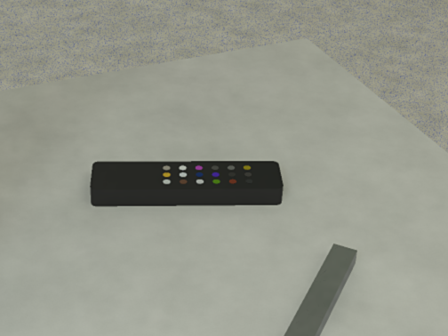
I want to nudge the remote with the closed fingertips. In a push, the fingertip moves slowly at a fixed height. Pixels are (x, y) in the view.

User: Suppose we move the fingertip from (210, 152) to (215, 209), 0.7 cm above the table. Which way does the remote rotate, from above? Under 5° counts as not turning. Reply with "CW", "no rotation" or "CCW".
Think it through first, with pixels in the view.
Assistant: In the view, it goes mostly down.
The center of mass is at (186, 183).
The push's line passes right of the center of mass.
Pushing down, right of the center of mass, turns it clockwise.
Answer: CW
